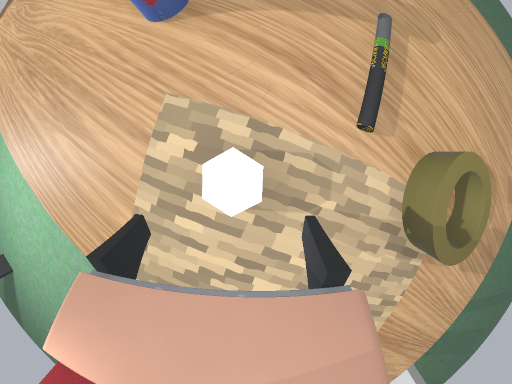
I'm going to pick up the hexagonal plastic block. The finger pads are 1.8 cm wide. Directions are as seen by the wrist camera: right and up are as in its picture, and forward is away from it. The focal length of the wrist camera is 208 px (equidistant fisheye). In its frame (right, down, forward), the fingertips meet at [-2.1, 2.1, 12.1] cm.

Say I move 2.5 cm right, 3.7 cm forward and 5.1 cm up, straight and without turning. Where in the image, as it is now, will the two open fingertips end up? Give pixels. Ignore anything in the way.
[198, 154] and [322, 153]

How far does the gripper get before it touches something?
All the way

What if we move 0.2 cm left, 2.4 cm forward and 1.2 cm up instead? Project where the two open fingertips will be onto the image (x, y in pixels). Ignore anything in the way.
[160, 203] and [293, 203]

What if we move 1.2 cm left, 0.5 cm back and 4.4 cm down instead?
[135, 286] and [281, 297]
